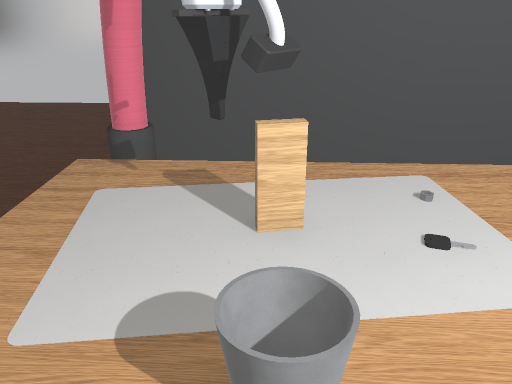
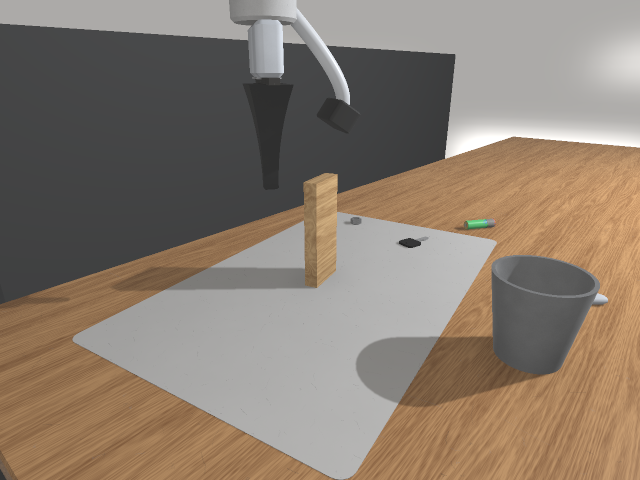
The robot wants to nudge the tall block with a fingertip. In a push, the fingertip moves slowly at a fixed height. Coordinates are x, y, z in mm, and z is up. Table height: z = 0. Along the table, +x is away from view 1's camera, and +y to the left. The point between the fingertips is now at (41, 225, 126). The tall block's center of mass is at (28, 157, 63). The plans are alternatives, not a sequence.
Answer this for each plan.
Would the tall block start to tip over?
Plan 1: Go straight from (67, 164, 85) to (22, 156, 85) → Yes.
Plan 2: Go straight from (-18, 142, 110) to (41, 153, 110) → Yes.
